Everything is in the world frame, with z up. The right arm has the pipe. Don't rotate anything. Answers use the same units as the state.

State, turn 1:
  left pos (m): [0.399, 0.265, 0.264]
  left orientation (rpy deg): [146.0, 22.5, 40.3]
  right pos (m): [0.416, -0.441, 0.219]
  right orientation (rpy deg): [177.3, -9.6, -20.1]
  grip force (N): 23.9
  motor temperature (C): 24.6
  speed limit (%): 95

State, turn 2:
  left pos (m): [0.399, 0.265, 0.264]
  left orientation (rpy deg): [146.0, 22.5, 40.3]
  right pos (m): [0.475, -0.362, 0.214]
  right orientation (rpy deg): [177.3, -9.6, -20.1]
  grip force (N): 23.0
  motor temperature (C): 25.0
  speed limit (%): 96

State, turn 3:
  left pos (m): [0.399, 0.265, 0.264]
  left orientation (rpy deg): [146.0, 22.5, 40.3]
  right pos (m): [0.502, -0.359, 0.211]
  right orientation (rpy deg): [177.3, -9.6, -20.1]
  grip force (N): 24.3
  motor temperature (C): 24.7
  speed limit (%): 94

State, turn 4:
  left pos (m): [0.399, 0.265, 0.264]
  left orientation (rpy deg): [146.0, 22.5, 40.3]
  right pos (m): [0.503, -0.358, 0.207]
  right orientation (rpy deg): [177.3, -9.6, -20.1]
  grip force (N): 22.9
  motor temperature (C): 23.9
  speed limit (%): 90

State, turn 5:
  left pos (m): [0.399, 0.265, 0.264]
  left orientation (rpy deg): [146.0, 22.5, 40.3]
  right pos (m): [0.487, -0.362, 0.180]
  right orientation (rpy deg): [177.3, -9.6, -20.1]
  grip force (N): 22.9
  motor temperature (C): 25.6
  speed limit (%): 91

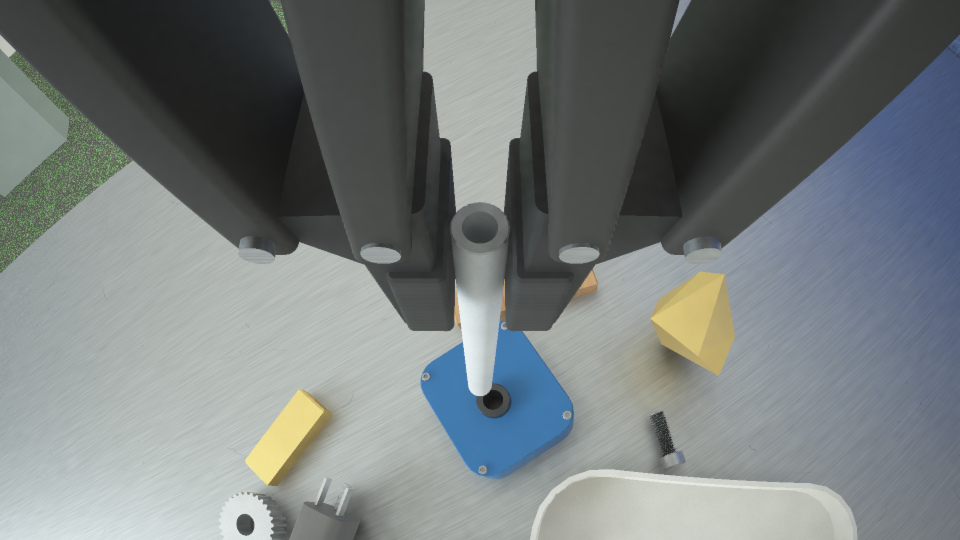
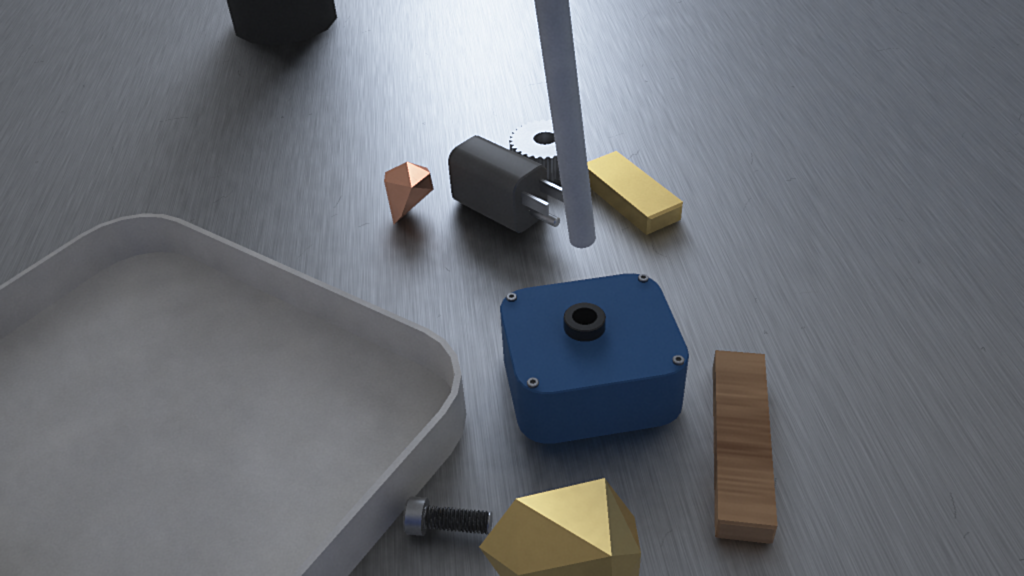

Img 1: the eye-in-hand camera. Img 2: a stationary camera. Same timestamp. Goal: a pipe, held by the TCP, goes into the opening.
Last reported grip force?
22.9 N
